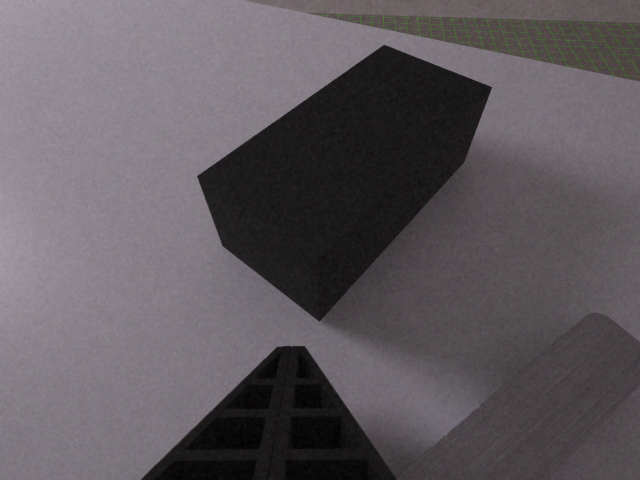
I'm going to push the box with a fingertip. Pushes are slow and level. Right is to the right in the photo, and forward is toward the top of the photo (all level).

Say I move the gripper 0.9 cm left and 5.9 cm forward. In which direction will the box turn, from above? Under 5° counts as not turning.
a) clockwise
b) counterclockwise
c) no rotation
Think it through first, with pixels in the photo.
The push goes from (291, 365) to (274, 219).
In the photo, it goes mostly up.
The center of mass is at (355, 167). Projected to the push's height, it's at (354, 180).
The push's line passes left of the center of mass.
Pushing up, left of the center of mass, turns it clockwise.
Answer: a
